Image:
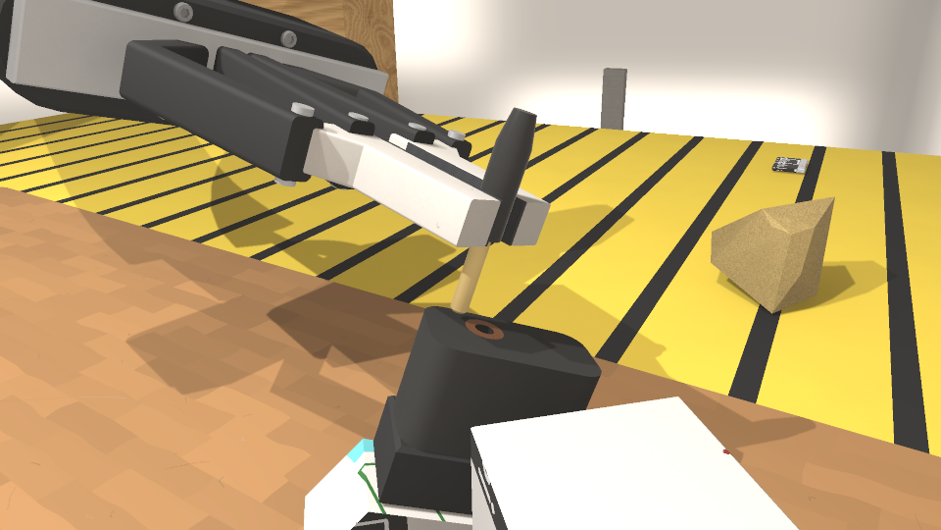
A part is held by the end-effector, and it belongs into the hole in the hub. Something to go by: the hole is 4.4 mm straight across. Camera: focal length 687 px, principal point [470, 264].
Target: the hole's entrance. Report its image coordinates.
[484, 329]
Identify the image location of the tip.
[458, 310]
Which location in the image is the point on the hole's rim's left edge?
[475, 325]
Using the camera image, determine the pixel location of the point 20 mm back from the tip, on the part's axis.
[486, 226]
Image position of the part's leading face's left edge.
[452, 308]
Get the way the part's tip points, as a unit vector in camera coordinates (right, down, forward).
[-0.30, 0.90, 0.30]
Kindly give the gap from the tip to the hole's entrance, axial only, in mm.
2
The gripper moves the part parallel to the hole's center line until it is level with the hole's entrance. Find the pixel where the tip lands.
[455, 317]
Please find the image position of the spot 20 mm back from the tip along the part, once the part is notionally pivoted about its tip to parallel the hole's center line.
[487, 226]
